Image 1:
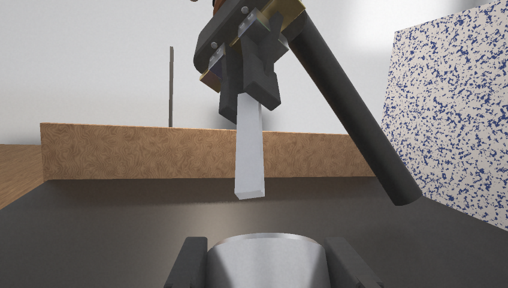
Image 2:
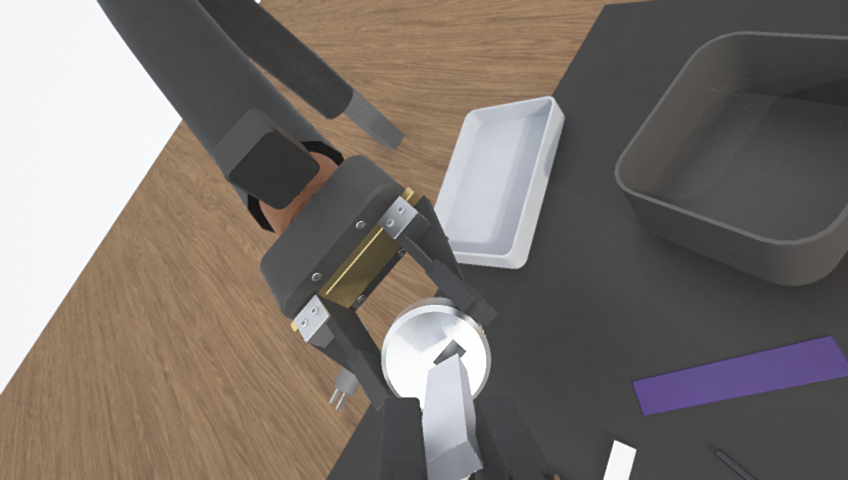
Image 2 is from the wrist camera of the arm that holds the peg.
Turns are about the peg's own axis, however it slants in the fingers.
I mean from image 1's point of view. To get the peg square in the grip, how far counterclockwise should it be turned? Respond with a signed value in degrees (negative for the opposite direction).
30.1

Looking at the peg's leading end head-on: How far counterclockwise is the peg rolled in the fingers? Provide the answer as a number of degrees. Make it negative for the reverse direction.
-30.1

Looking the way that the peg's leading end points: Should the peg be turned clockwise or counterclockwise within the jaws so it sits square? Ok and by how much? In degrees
30.1 deg clockwise
